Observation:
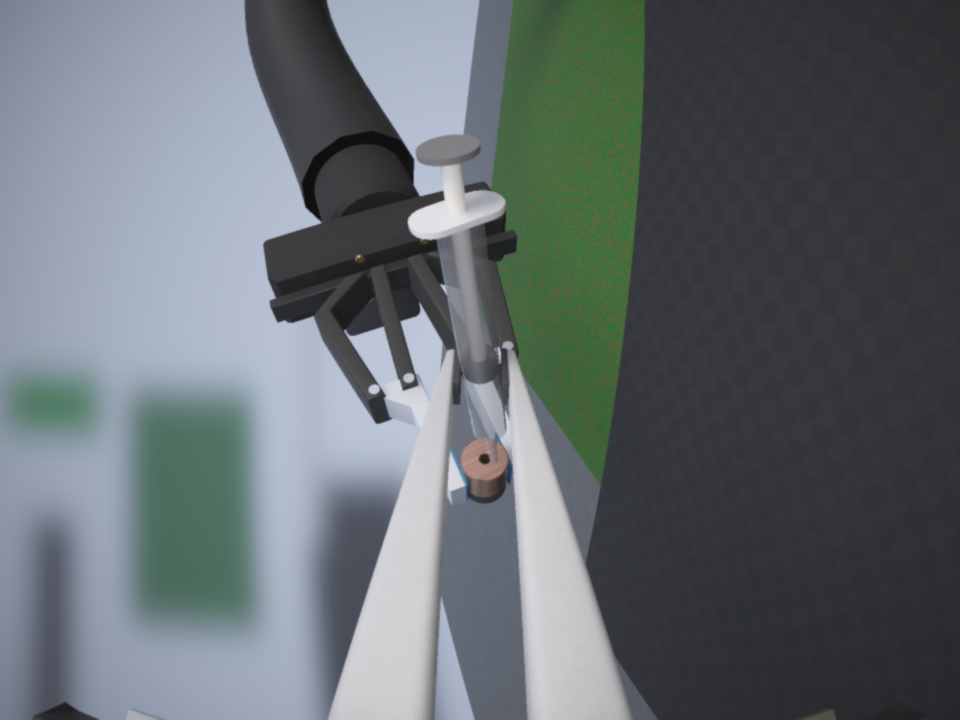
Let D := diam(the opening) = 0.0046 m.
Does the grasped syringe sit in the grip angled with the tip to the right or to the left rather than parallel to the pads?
Right
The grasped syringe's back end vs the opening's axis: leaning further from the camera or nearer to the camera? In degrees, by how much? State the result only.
Further, 7°
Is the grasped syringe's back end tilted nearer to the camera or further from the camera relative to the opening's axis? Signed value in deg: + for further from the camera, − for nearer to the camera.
7
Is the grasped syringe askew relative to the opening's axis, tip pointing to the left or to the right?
Right
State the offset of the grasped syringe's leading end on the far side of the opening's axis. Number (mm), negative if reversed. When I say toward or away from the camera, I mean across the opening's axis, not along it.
-4.9
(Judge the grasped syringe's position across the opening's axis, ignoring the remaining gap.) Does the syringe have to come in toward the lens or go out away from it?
out
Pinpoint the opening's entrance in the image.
(484, 458)
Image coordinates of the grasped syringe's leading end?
(494, 459)
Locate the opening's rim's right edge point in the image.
(490, 459)
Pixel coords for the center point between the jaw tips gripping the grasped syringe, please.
(481, 358)
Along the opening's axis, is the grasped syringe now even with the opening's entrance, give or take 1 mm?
No
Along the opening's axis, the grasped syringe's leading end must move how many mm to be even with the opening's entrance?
9.8 mm
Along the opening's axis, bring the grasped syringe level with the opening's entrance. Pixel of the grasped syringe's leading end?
(493, 471)
